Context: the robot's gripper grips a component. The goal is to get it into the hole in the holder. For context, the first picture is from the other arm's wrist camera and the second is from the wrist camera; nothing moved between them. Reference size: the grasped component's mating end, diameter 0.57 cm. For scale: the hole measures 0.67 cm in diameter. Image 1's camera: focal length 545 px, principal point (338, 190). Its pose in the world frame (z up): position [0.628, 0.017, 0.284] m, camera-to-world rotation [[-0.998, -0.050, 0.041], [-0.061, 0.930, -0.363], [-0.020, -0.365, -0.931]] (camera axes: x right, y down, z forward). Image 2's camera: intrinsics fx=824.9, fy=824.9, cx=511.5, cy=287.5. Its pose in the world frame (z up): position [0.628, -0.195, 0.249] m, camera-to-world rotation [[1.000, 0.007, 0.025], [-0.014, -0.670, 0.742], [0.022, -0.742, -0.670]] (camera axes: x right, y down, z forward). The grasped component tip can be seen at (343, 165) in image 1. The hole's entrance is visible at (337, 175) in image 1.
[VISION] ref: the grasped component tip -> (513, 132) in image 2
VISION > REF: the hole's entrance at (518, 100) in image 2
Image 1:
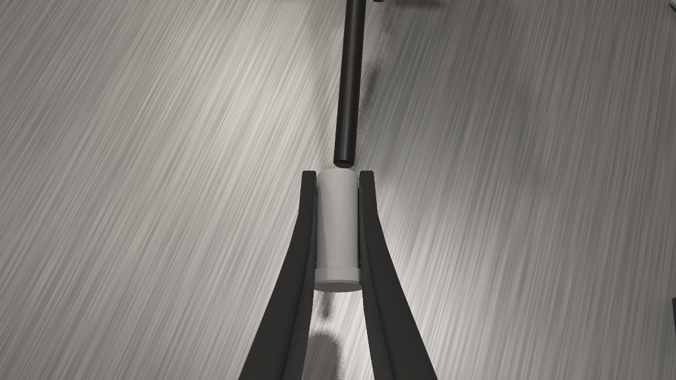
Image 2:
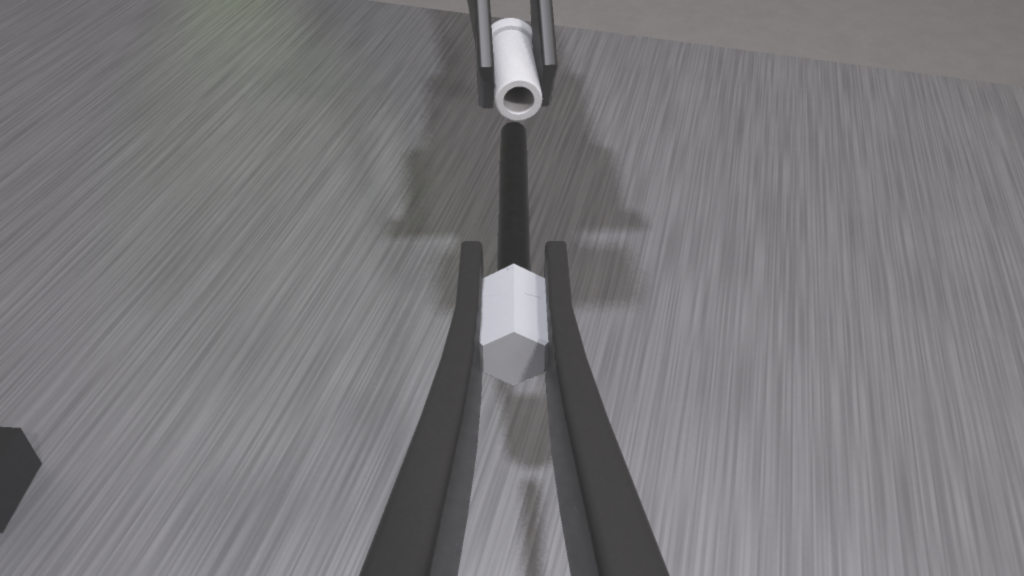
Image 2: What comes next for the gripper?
Tilt the component's tail end 4 degrees right and 6 degrees to the far side, pivoting on its tip. Shift the component 2.2 mm right and 4.7 mm to the near side. Then guide it straight in.
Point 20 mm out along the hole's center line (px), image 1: (337, 104)
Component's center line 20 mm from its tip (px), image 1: (349, 95)
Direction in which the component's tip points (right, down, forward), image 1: [-0.08, 0.96, -0.27]
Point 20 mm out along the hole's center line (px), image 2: (527, 150)
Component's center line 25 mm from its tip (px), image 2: (513, 189)
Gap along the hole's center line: 4.8 mm
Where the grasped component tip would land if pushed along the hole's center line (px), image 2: (511, 121)
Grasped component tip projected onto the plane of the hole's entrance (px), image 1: (343, 182)
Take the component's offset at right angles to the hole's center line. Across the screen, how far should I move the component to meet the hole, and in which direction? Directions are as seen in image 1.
1.5 mm to the left
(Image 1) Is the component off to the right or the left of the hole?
It's off to the right.
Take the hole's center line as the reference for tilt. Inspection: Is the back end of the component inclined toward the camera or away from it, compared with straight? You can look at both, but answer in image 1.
The back end is inclined 5° toward the camera.
